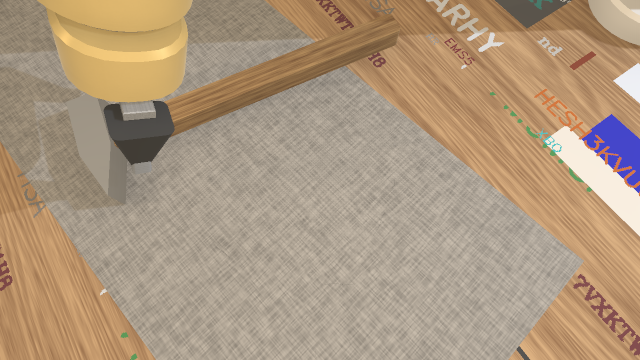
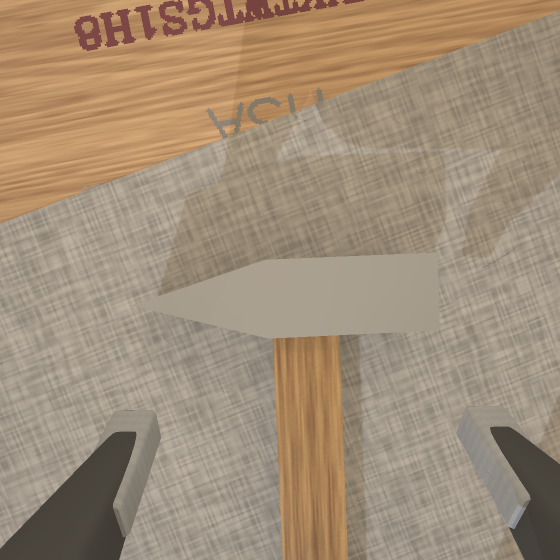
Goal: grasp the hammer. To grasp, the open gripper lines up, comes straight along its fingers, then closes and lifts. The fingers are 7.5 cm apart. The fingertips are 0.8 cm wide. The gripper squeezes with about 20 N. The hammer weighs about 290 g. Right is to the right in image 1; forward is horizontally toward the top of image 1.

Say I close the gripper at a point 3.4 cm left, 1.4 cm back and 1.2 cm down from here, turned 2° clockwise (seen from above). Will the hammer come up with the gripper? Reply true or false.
false
